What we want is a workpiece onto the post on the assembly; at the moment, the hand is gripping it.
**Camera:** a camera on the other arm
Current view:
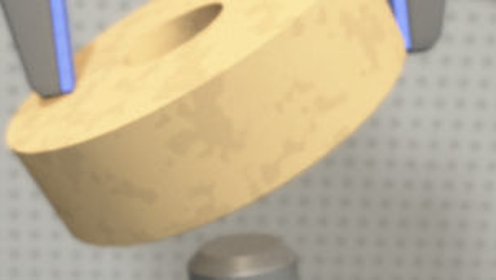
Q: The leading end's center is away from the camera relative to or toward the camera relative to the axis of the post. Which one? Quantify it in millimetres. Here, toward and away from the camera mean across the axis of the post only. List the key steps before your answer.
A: Leading end at (226, 127), post at (239, 244)
Gap along the axis ≈ 13.1 mm
Pushed straight on, it lands at (237, 225)
Its miss has a component of 19.1 px away from the camera
Scale that way ≈ 2.18 px/mm
Offset = 19.1 / 2.18 = 8.8 mm
Answer: away, 8.8 mm
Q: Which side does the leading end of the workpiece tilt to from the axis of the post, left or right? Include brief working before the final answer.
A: Leading end at (226, 127)
10 mm back along its center line: (188, 62)
If it were straight, that would be at (218, 49)
The difference has a component of 30.5 px left
At about 8.04 px/mm, that's 30.5 / 8.04 = 3.8 mm
Its back end leans asin(3.8 / 10) = 22° that way, so its leading end points right
Answer: right
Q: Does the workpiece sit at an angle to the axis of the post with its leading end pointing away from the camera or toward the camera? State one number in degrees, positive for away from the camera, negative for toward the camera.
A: 12
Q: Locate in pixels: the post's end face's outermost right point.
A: (280, 240)
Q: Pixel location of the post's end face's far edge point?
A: (238, 233)
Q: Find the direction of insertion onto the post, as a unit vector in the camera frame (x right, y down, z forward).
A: [0.13, 0.96, 0.26]
